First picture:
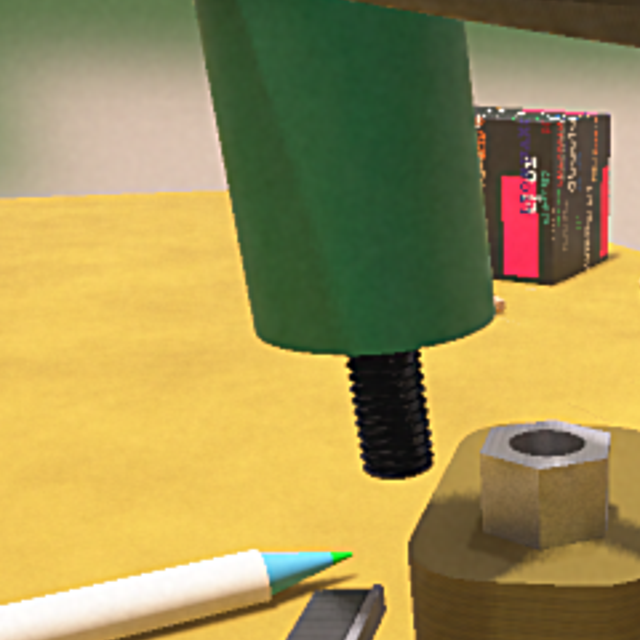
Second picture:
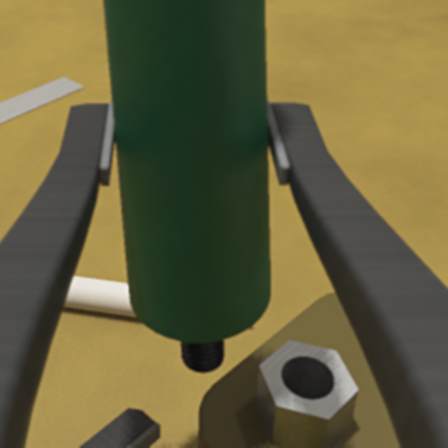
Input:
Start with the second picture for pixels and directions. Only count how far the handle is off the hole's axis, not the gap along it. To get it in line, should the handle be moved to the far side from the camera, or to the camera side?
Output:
To the camera side, 0.9 mm.

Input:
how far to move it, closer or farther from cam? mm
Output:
closer, 0.9 mm

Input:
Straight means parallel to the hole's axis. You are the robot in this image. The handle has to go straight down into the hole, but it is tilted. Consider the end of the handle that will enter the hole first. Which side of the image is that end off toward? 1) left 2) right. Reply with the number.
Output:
2

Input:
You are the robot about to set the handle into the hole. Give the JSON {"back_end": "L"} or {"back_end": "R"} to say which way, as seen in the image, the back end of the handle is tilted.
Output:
{"back_end": "L"}

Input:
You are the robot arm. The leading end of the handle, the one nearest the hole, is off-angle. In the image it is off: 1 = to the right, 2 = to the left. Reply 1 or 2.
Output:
1

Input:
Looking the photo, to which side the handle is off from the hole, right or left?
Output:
Left

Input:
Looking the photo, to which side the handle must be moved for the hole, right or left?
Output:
Right
